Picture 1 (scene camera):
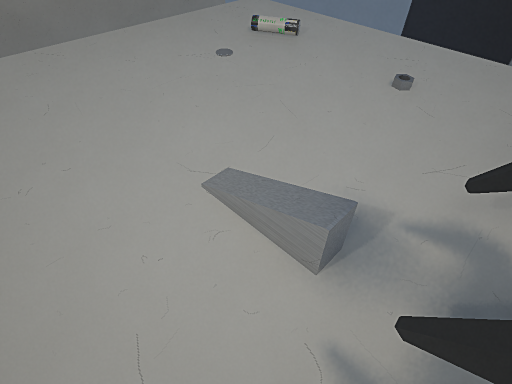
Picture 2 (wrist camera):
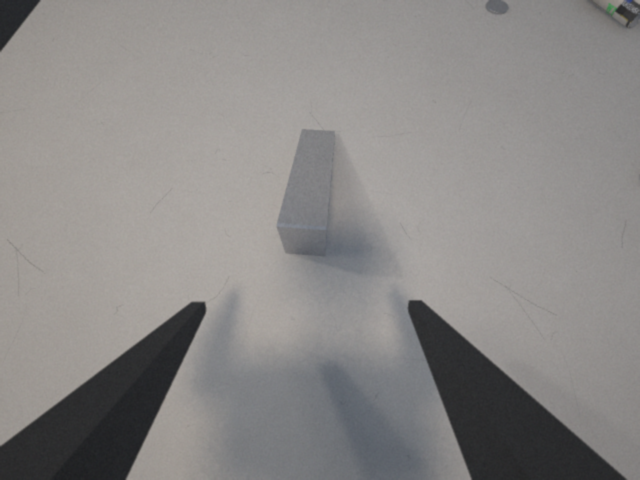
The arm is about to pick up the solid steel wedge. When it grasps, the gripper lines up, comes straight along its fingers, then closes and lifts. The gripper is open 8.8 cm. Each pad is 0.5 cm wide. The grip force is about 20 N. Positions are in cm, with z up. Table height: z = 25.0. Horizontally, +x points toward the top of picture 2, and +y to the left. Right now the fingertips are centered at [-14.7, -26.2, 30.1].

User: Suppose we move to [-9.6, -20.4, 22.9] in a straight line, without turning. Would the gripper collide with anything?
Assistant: Yes.
